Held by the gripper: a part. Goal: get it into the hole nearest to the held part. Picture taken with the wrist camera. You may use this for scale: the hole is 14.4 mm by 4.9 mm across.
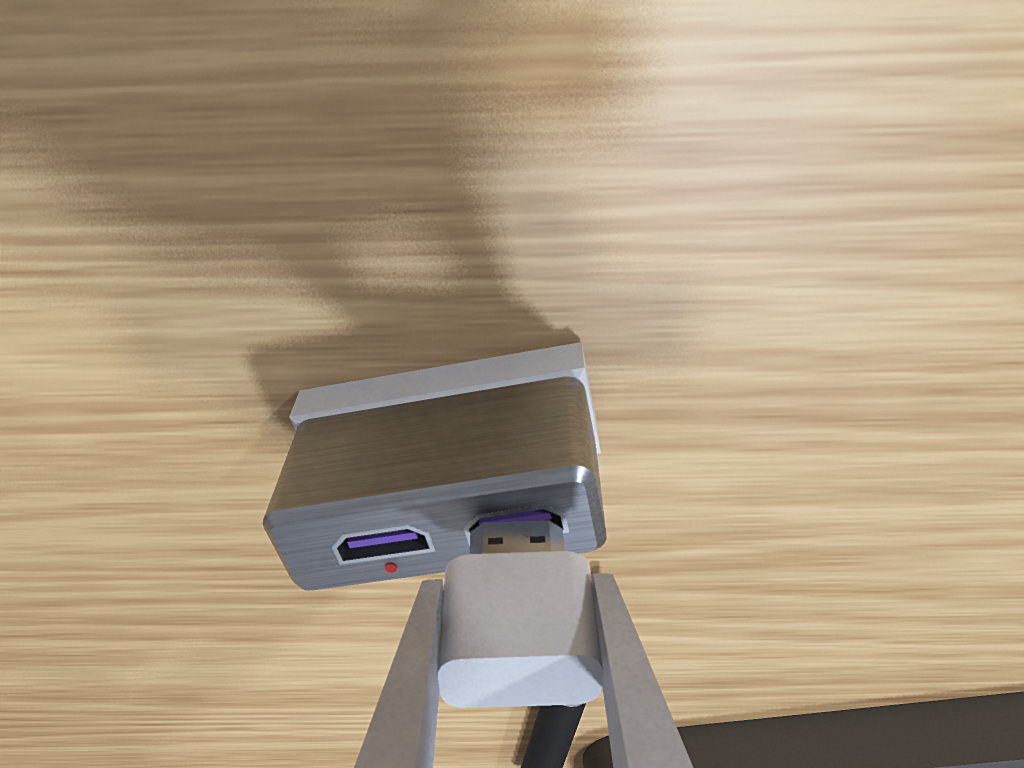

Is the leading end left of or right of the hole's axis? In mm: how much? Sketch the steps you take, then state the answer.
Leading end at (516, 531), hole at (514, 524)
Gap along the axis ≈ 1.7 mm
Pushed straight in, it lands at (516, 523)
Its miss has a component of 1.6 px right
Scale that way ≈ 6.49 px/mm
Offset = 1.6 / 6.49 = 0.2 mm
Answer: right, 0.2 mm
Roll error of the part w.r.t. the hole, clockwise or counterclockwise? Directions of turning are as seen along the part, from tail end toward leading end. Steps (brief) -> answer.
Across its leading end, its midline runs from (470, 533) to (562, 529)
Matched to the hole, that would run from (471, 538) to (561, 524)
So it's rolled about 10° clockwise
Answer: clockwise
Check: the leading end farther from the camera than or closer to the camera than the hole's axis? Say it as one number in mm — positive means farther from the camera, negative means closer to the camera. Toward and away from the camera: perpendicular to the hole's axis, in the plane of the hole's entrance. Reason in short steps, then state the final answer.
Leading end at (516, 531), hole at (514, 524)
Gap along the axis ≈ 1.7 mm
Pushed straight in, it lands at (516, 523)
Its miss has a component of 1.5 px closer to the camera
Scale that way ≈ 4.69 px/mm
Offset = 1.5 / 4.69 = 0.3 mm
Answer: -0.3
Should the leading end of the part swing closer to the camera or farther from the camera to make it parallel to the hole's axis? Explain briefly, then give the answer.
If it were straight, the part would be seen about 45° from end-on
It's seen about 43° from end-on
Its tail end leans 45 - 43 = 2° closer to the camera, so its leading end points farther from the camera
Answer: closer
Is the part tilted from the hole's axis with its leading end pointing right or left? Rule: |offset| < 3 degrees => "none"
none
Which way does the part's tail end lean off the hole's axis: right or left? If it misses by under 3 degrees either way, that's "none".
none
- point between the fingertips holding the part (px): (518, 593)
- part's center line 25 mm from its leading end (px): (520, 669)
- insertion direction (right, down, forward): [0.01, -0.57, 0.82]
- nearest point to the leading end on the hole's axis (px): (514, 533)
